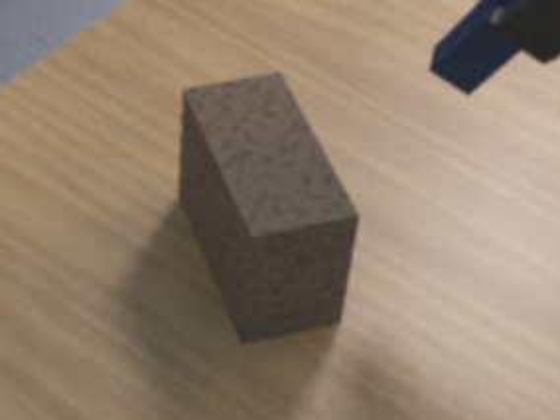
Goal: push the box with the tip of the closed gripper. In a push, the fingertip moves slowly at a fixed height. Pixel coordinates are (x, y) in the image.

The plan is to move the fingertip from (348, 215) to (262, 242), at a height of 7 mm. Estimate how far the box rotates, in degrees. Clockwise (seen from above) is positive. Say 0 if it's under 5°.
0
